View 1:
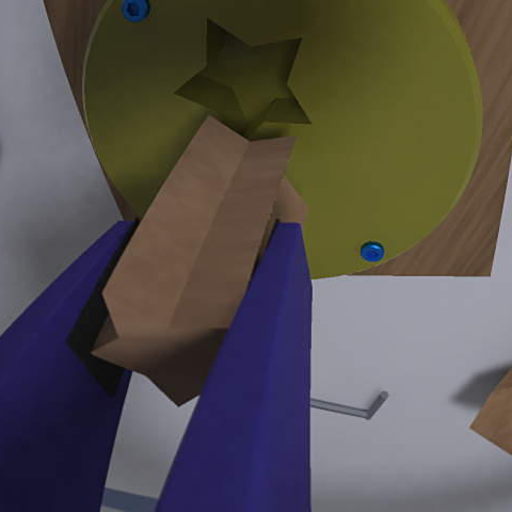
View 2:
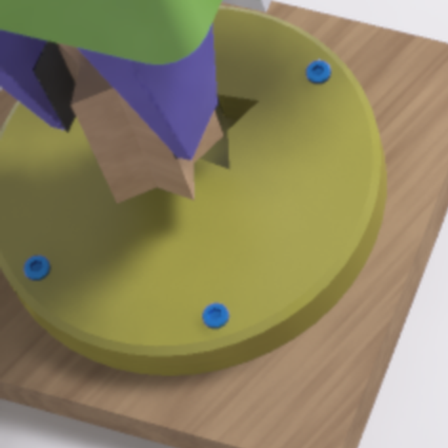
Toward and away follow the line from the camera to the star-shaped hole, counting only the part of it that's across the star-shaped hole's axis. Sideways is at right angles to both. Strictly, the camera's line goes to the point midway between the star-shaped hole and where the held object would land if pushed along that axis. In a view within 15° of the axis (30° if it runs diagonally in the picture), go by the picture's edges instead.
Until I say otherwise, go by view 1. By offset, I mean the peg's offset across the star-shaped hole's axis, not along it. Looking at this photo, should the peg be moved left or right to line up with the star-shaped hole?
It should be moved left.
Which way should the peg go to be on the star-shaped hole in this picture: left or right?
left
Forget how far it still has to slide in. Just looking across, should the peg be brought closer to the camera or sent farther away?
closer
